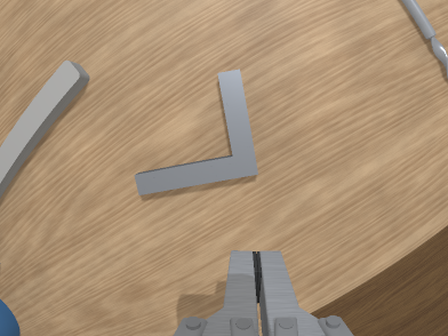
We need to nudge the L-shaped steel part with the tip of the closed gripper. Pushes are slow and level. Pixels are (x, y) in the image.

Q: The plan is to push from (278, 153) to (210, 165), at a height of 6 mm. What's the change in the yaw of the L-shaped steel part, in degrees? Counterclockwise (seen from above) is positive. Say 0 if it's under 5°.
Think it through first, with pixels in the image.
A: In the image, it goes mostly left.
The center of mass is at (211, 149).
The push's line passes below the center of mass.
Pushing left, below the center of mass, turns it clockwise.
Answer: -25
